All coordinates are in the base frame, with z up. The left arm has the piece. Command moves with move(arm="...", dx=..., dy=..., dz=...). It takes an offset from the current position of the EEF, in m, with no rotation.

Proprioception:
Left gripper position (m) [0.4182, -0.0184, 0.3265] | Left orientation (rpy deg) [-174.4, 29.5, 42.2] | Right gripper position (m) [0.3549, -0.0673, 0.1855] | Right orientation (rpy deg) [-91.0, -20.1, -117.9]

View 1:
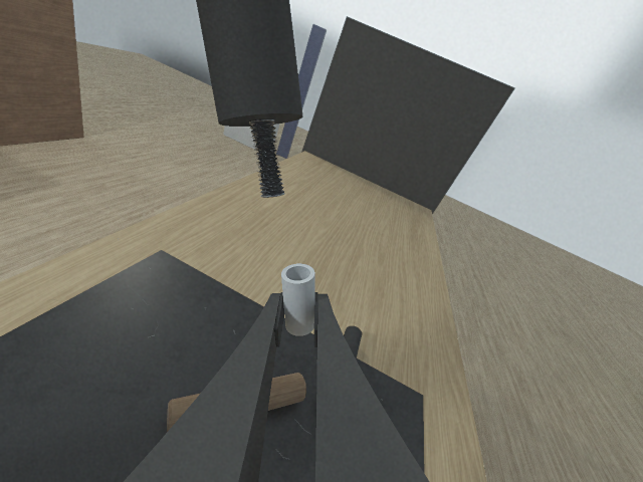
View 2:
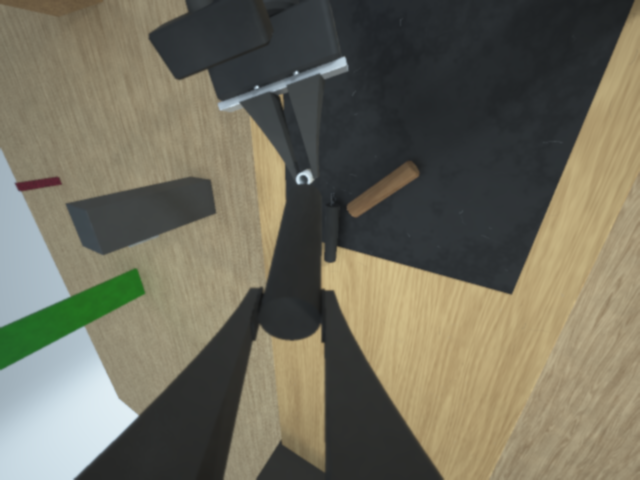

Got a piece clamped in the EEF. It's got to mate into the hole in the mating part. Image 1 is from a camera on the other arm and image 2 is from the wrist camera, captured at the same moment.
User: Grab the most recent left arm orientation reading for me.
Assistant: [-174.4, 29.5, 42.2]
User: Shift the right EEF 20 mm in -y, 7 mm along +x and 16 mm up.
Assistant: move(arm="right", dx=0.0070, dy=-0.0200, dz=0.0160)
